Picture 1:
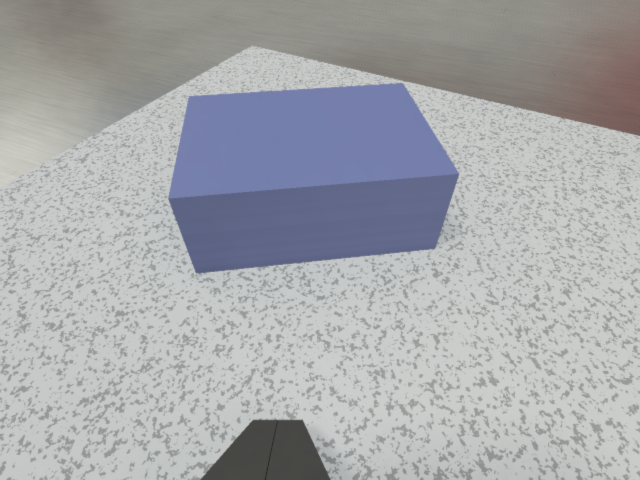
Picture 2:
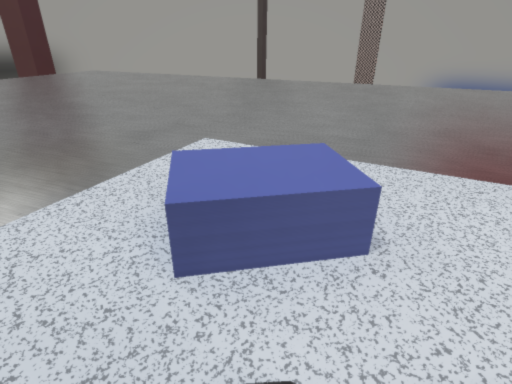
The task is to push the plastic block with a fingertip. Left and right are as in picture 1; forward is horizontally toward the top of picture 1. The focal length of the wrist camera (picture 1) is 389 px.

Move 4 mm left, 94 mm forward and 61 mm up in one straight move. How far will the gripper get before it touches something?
All the way
